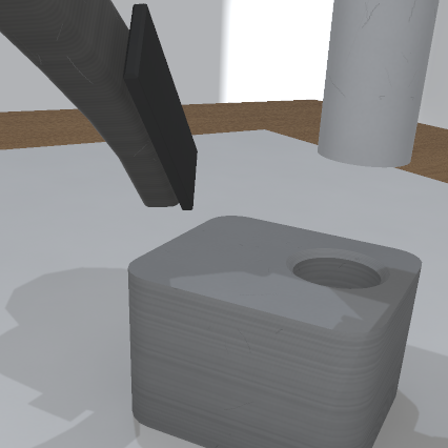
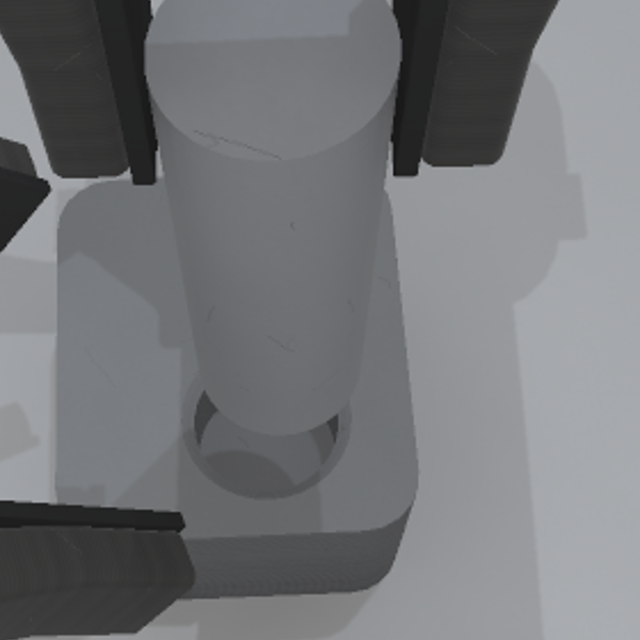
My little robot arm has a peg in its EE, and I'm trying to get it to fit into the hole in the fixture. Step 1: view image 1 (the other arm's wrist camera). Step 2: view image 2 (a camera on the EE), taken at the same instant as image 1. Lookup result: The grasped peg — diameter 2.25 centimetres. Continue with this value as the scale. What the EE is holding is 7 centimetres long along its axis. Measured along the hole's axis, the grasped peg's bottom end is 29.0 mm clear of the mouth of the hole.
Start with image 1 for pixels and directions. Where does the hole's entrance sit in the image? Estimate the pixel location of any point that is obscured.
[337, 267]

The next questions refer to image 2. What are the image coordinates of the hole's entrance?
[265, 417]

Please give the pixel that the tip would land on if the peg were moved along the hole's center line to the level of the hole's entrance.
[280, 429]

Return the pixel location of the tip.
[279, 358]

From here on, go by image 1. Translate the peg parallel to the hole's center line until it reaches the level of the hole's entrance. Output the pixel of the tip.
[348, 266]

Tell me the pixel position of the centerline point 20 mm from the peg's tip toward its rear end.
[376, 67]

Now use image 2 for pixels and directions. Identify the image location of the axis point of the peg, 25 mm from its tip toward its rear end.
[277, 277]

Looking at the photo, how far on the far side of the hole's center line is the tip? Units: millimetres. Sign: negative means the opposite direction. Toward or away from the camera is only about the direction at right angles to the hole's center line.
-2.1

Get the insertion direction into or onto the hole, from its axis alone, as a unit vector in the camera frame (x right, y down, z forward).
[0.09, 0.37, 0.92]

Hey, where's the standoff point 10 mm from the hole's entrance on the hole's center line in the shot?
[264, 395]

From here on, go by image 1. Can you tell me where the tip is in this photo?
[363, 155]

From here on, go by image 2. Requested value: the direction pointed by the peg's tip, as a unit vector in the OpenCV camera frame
[0.10, 0.37, 0.93]

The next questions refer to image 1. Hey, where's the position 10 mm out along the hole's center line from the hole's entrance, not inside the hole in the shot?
[342, 230]

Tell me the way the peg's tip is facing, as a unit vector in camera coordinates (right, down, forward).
[-0.08, 0.89, 0.44]

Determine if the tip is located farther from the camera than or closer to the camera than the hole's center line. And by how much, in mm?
1.5 mm farther

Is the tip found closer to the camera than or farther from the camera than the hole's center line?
farther
